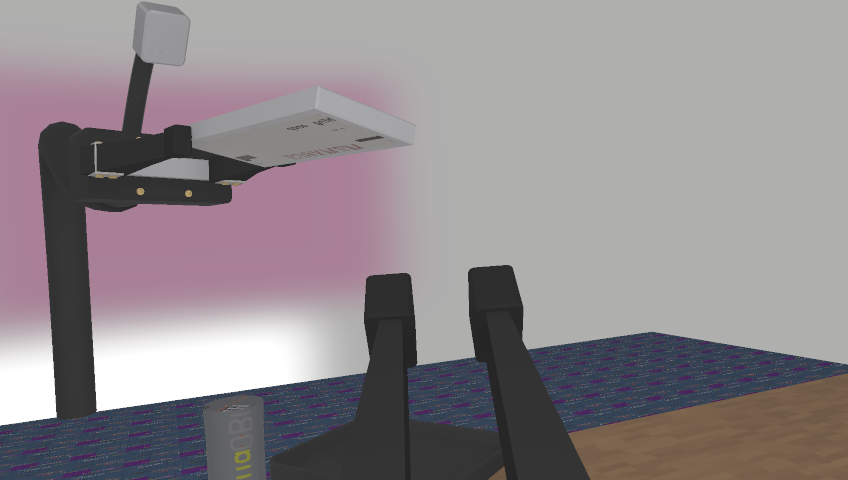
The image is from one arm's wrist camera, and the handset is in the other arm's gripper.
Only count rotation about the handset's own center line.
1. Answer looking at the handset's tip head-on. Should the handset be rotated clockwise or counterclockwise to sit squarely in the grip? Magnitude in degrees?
10 deg counterclockwise
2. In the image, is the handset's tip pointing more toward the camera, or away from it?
Toward
